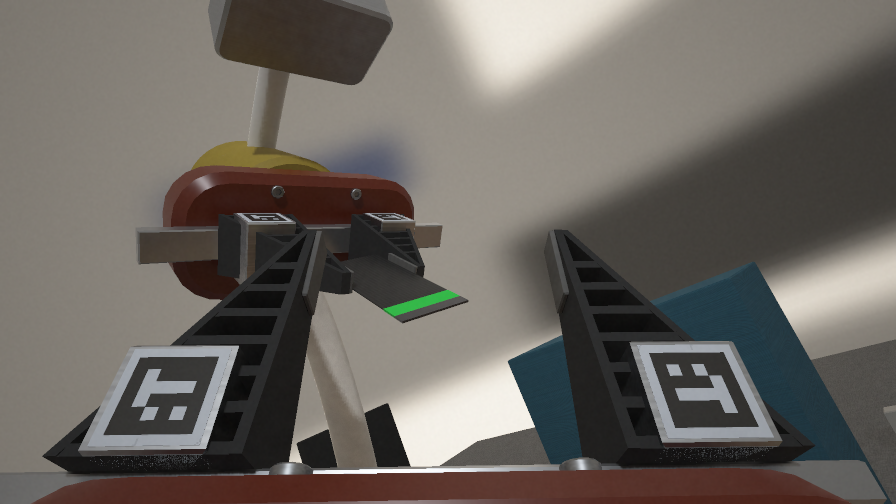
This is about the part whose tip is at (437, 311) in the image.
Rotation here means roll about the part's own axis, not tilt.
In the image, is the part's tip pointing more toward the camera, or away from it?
toward
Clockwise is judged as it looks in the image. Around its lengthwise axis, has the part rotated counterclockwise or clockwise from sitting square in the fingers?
counterclockwise
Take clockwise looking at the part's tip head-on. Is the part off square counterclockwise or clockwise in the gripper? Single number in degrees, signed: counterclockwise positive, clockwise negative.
+8
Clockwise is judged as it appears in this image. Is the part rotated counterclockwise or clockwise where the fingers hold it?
counterclockwise
